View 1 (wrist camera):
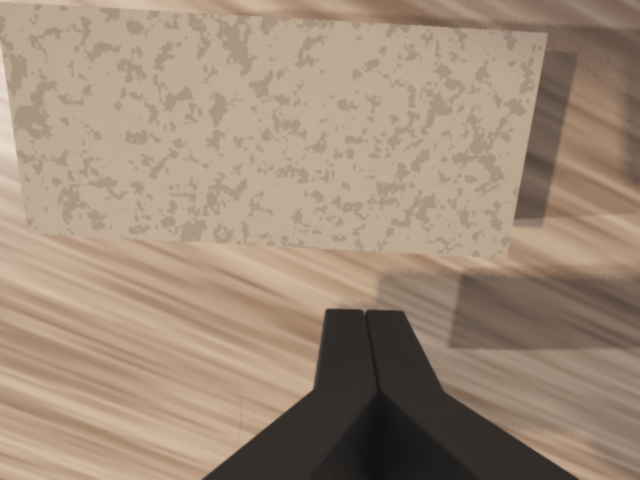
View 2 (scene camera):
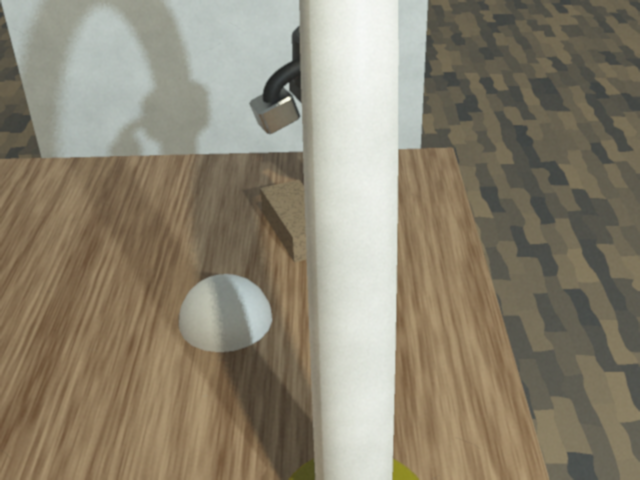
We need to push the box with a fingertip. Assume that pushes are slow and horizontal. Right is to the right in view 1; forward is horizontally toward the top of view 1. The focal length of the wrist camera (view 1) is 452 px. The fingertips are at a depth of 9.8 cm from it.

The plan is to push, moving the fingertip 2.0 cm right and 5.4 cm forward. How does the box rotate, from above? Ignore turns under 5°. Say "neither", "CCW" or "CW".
CCW

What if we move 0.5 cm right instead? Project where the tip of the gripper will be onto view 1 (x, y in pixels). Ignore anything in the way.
(382, 355)

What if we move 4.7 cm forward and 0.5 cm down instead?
(365, 131)

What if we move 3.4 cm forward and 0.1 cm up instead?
(366, 200)
